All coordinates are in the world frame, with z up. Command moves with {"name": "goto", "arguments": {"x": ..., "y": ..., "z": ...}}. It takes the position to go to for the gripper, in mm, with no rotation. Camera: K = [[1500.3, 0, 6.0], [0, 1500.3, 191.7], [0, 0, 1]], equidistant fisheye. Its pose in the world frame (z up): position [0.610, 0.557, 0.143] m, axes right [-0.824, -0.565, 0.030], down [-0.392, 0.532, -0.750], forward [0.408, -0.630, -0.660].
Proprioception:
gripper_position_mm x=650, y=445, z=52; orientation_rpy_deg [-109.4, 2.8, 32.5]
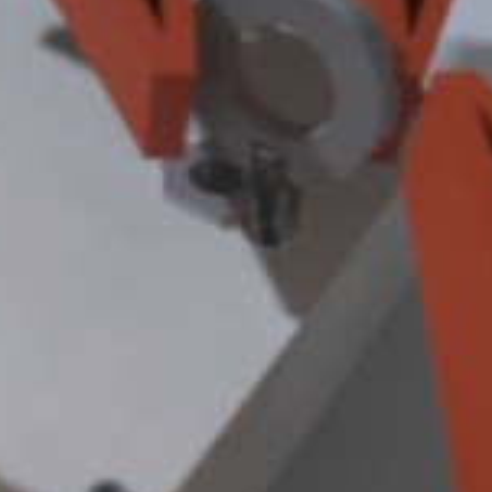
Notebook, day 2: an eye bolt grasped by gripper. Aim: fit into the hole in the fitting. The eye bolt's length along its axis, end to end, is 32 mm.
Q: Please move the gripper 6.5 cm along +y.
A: {"name": "goto", "arguments": {"x": 650, "y": 510, "z": 52}}

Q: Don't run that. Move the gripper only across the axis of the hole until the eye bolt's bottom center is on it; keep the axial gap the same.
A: {"name": "goto", "arguments": {"x": 661, "y": 434, "z": 52}}
